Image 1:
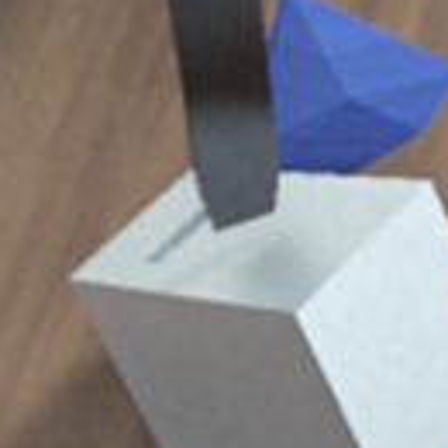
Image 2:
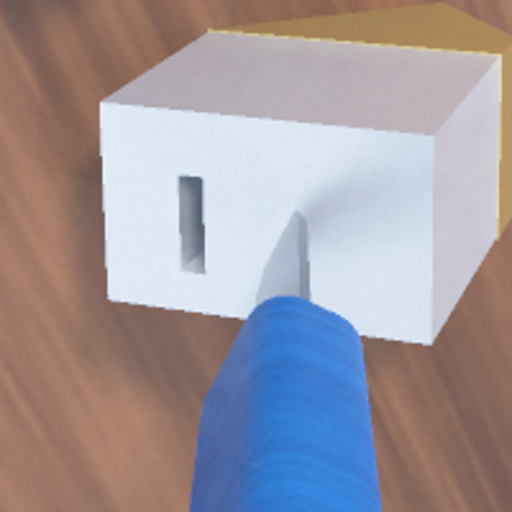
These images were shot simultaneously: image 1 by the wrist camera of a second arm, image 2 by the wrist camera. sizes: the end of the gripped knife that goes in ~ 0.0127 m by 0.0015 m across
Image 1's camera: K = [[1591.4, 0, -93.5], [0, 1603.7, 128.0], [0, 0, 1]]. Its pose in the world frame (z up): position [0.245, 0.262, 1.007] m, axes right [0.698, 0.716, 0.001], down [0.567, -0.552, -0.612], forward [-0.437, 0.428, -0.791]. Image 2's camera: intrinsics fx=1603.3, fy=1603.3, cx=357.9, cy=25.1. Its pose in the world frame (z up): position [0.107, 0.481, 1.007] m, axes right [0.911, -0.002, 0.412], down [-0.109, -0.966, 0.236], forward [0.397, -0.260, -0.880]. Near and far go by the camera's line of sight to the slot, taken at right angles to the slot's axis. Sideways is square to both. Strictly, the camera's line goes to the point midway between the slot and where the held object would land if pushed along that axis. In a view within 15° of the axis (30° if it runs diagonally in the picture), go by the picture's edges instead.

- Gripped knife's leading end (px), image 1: (244,221)
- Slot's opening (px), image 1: (181,234)
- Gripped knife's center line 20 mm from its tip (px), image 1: (229,112)
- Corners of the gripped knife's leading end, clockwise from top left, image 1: (212,230), (273,209), (275,212), (214,233)
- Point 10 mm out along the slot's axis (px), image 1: (155,182)
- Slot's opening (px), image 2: (191,225)
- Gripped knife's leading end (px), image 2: (281,239)
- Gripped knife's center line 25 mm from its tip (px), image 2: (281,307)
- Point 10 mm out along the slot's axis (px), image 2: (163,250)
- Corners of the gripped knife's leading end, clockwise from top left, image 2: (295,208), (299,210), (268,270), (263,268)
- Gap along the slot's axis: 3.1 mm
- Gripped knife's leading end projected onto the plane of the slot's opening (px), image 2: (289,231)
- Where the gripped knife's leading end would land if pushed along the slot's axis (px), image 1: (252,238)
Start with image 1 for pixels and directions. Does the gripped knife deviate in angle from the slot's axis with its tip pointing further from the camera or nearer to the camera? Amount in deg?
Further, 15.1 deg
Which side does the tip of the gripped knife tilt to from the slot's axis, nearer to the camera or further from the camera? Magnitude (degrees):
Further, 15.1 deg
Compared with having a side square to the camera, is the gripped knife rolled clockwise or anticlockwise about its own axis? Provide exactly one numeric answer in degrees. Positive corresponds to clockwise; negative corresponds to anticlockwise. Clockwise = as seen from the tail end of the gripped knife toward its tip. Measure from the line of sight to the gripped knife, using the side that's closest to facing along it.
-19.5
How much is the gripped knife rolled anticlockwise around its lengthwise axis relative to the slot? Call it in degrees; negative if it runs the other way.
-26.9
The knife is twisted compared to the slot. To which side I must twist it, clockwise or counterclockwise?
Counterclockwise
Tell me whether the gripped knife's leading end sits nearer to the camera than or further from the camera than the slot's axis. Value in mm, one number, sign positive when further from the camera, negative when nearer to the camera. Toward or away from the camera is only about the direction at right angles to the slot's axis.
-11.9
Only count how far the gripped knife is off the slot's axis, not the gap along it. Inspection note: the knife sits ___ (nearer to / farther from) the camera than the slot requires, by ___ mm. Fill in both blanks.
Nearer to, 11.9 mm
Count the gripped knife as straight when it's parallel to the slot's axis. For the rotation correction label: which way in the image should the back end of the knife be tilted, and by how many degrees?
Left, 13.9°
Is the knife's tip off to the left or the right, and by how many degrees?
The left, 13.9°
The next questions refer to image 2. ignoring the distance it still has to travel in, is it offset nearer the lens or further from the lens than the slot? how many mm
nearer the lens, 10.9 mm
